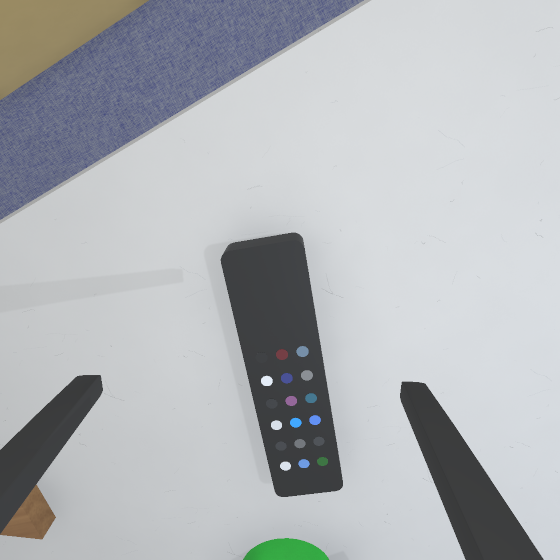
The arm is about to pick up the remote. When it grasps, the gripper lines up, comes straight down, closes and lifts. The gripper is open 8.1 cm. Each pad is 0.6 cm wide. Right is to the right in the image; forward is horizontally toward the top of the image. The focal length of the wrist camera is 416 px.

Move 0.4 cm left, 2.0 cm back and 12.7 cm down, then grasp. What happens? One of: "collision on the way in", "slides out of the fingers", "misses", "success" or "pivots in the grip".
success
